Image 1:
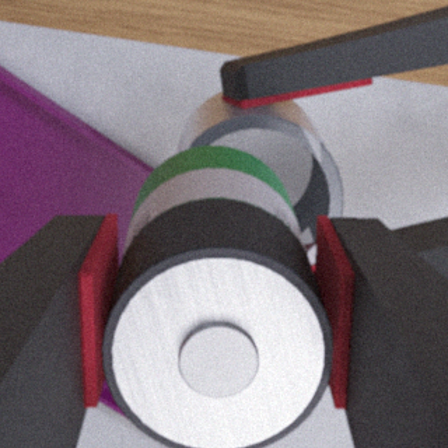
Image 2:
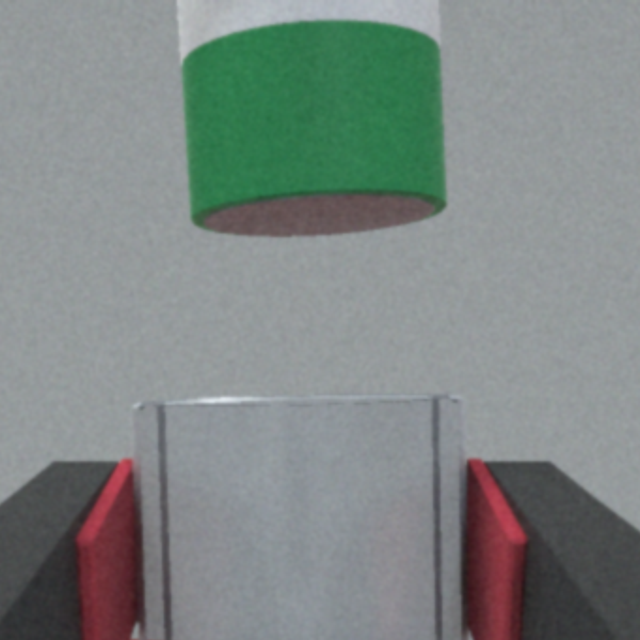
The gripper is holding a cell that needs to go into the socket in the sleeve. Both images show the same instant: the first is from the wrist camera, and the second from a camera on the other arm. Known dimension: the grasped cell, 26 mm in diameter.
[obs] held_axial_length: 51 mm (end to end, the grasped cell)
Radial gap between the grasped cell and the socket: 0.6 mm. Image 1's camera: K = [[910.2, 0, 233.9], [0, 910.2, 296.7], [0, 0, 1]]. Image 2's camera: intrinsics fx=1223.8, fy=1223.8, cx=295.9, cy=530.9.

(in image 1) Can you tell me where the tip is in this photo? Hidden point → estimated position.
[213, 223]
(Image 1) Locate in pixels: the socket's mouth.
[255, 203]
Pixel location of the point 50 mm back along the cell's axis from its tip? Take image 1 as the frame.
[218, 357]
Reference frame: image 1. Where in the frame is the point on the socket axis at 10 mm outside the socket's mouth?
[258, 218]
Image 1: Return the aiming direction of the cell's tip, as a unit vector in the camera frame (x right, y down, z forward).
[-0.03, -0.37, 0.93]
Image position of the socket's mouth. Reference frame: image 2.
[297, 401]
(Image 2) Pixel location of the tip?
[318, 218]
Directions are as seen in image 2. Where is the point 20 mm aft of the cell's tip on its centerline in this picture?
[308, 15]
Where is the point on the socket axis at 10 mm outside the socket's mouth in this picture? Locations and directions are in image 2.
[295, 296]
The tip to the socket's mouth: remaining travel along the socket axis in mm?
19 mm
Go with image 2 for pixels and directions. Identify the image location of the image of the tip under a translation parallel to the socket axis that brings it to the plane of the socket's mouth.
[322, 402]
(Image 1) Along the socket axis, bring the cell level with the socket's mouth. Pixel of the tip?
[213, 196]
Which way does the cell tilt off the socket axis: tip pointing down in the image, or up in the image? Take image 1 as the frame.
Up
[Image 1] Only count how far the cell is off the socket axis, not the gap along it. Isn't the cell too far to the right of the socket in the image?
No
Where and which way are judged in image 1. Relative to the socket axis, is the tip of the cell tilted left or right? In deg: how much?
Left, 1 degree
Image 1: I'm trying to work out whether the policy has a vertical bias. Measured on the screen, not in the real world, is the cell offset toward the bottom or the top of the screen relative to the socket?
Top
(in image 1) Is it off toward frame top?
Yes
